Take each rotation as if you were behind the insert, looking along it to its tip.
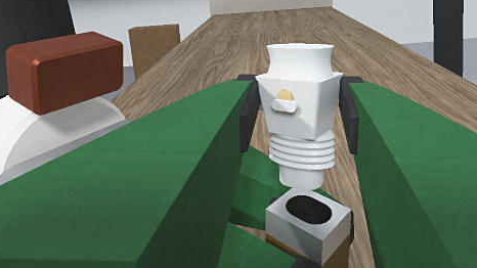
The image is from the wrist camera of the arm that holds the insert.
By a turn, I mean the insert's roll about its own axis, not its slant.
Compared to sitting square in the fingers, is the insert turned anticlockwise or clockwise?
clockwise
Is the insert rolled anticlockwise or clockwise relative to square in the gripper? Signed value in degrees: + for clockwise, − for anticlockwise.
29
